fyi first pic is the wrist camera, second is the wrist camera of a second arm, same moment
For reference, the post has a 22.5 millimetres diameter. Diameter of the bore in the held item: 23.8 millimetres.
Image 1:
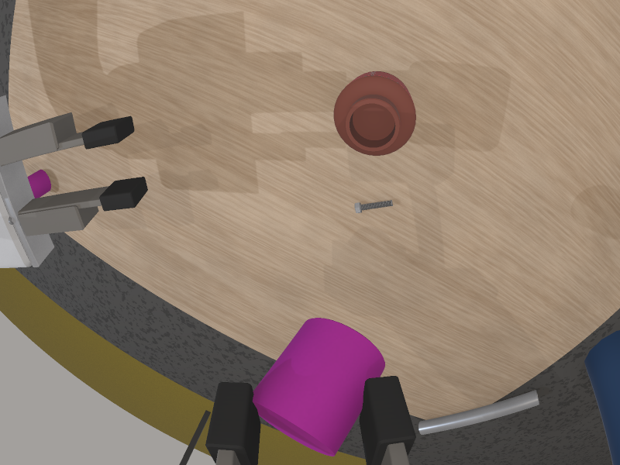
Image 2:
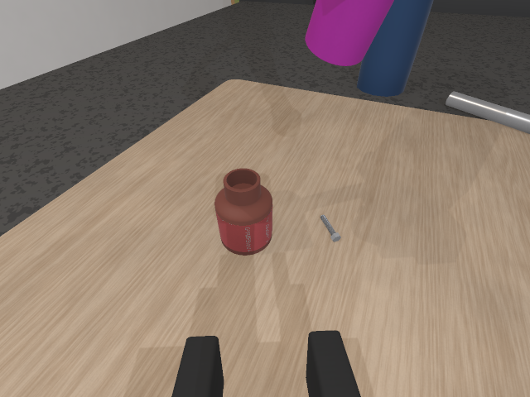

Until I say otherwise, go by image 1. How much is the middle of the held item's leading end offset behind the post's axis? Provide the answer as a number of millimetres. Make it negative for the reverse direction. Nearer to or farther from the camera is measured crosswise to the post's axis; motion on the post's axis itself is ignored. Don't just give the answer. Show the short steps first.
Image 1: leading end at (343, 347), post at (372, 125)
Image 2: leading end at (334, 45), post at (241, 179)
Let g be the gap along the axis, d the offset away from image 1's camera, and s the offset to the right in image 1
s ≈ 5.3 mm
In image 1 it looks 59.1 mm out along the axis: 0.24 g + 0.97 d - 0.08 s = 59.1
In image 2 it looks 53.6 mm out along the axis: 0.77 g - 0.12 d + 0.62 s = 53.6
Solving: g = 72.1 mm, d = 43.5 mm
Final answer: 43.5
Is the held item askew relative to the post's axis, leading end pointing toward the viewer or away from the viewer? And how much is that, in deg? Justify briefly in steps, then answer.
If it were straight, the held item would be seen about 53° from end-on
It's seen about 66° from end-on
Its tail end leans 66 - 53 = 13° away from the viewer, so its leading end points toward the viewer
Final answer: 13° toward
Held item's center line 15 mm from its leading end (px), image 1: (315, 390)
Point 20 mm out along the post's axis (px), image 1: (368, 139)
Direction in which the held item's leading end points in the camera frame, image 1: [0.52, -0.60, 0.61]
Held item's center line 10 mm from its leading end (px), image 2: (344, 21)
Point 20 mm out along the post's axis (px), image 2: (239, 151)
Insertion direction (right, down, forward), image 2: [0.01, 0.73, 0.69]
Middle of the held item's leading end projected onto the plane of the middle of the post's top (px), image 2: (314, 176)
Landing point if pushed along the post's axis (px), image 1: (367, 221)
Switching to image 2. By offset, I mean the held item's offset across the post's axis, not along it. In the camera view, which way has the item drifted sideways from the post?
To the right
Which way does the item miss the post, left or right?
right
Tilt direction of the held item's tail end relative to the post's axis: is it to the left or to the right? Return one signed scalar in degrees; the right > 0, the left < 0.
11
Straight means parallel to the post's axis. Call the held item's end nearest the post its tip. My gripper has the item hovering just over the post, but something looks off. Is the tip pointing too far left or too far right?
Too far left.
